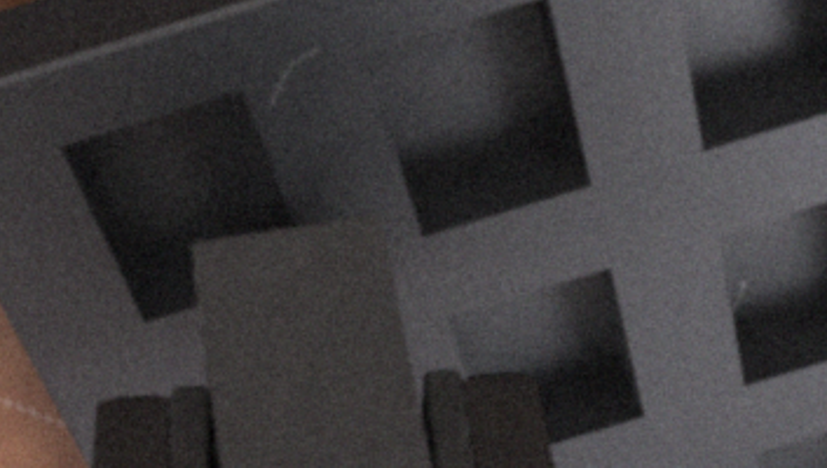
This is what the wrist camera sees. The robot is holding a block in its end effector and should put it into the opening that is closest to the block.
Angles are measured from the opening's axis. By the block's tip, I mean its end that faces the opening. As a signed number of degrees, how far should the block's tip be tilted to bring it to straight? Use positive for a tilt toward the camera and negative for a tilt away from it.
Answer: -32°
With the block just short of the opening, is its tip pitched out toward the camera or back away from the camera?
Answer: Out toward the camera
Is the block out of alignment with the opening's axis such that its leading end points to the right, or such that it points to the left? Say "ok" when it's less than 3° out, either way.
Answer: ok
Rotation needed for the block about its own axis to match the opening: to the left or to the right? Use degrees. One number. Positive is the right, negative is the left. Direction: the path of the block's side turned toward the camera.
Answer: -13
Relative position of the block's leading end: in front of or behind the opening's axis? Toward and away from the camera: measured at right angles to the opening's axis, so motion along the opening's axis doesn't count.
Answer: Behind
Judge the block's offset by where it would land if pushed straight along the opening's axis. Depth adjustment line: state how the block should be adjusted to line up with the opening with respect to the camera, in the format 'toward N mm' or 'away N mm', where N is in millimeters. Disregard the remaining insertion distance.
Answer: toward 1.6 mm
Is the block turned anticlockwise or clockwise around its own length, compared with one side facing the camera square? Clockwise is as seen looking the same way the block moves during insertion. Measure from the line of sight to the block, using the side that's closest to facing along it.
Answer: Clockwise
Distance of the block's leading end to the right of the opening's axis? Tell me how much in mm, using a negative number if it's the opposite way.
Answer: 5.2
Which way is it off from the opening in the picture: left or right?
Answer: Right
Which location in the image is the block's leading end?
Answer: x=282, y=263
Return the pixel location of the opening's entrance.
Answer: x=191, y=211
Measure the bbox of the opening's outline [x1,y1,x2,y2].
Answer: [60, 90, 311, 322]
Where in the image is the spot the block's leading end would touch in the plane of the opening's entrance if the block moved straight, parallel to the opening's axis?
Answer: x=275, y=219
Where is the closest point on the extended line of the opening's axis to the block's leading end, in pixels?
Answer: x=195, y=256
